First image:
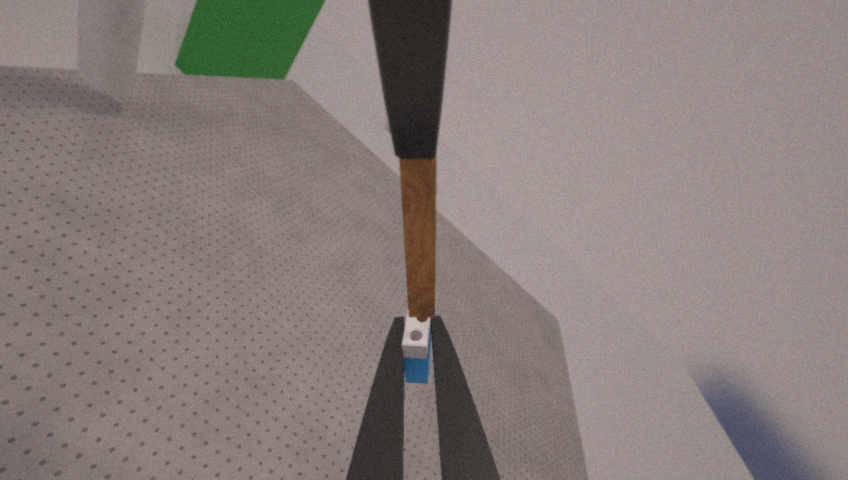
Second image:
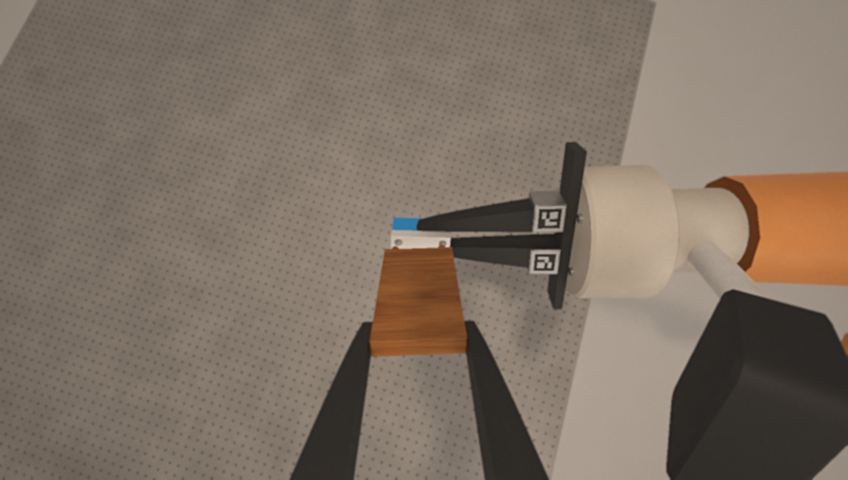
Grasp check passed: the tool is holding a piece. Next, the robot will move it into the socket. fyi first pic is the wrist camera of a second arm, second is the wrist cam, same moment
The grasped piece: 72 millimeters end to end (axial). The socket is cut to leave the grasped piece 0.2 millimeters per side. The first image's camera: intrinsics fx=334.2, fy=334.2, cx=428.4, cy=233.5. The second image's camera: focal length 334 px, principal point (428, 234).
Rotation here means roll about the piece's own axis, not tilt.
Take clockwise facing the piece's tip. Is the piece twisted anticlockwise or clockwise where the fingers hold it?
clockwise
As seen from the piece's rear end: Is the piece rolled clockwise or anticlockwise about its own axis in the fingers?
anticlockwise
